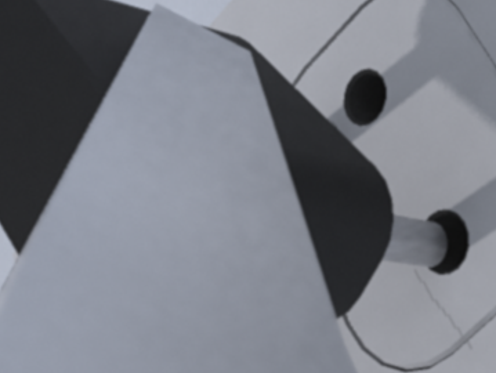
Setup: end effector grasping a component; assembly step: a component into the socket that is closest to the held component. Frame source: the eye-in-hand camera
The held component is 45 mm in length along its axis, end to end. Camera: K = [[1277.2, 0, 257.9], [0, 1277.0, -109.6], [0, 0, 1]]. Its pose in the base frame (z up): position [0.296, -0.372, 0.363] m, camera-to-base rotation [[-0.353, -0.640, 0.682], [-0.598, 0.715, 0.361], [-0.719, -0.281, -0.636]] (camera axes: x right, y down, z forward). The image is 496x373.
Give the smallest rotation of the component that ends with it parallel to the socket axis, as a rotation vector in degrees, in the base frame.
[0, 0, 0]
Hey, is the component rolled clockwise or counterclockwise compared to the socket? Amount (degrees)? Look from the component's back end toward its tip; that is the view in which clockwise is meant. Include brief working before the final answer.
Across its tip, its midline runs from (367,205) to (386,172)
Matched to the socket, that would run from (364,201) to (389,176)
So it's rolled about 17° counterclockwise
So: counterclockwise, 17 deg
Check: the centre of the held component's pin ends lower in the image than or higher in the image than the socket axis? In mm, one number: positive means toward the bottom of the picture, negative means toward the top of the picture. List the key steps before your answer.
Tip at (377,189), socket at (402,165)
Gap along the axis ≈ 0.2 mm
Pushed straight in, it lands at (378,189)
Its miss has a component of 27.9 px toward the bottom of the picture
Scale that way ≈ 9.78 px/mm
Offset = 27.9 / 9.78 = 2.9 mm
So: +2.9
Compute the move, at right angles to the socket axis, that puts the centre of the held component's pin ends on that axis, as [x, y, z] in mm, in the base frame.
[-0.1, -3.9, 0.0]
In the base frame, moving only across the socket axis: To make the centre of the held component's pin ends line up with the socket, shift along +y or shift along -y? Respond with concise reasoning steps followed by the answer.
Move toward the bottom of the picture ≈ -2.9 mm, along [-0.68, 0.74, 0.00]
Move to the far side ≈ -2.7 mm, along [0.74, 0.68, 0.00]
y: -2.9 × 0.74 + -2.7 × 0.68 = -4.0 mm
So: -y
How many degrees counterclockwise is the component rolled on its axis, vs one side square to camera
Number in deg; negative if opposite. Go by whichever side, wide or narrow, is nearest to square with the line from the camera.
-27
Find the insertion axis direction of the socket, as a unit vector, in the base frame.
[0.00, 0.00, -1.00]
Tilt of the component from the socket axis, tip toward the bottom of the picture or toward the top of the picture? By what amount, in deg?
0 deg
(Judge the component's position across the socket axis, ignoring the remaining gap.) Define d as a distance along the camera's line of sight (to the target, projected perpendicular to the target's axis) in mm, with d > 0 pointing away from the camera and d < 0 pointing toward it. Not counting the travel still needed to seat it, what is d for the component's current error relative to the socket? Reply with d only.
2.7
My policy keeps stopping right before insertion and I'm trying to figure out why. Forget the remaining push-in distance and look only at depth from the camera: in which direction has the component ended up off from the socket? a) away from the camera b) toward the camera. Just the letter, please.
a
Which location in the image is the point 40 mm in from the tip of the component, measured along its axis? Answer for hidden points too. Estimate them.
(65,126)
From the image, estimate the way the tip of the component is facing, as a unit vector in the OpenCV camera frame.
[0.72, 0.28, 0.64]
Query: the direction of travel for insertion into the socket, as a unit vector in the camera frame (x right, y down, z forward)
[0.72, 0.28, 0.64]
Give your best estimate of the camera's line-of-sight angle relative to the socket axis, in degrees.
41 deg
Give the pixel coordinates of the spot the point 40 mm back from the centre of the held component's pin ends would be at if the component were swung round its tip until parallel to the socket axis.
(65,126)
